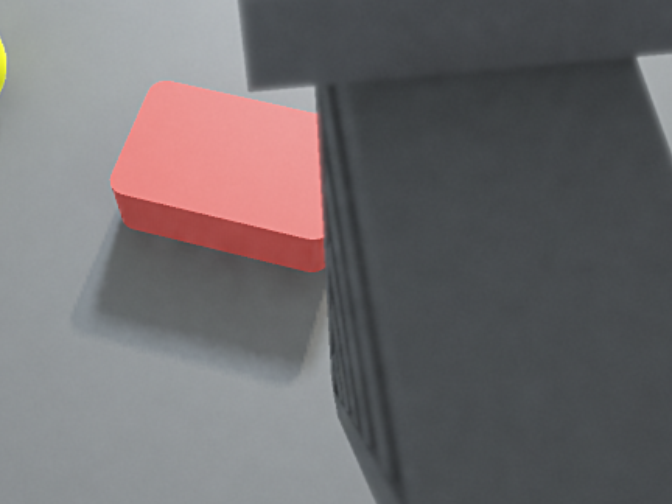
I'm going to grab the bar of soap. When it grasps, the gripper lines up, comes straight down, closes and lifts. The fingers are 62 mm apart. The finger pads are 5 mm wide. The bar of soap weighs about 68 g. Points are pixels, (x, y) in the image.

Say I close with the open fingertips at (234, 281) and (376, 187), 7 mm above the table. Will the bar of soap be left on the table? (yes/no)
yes
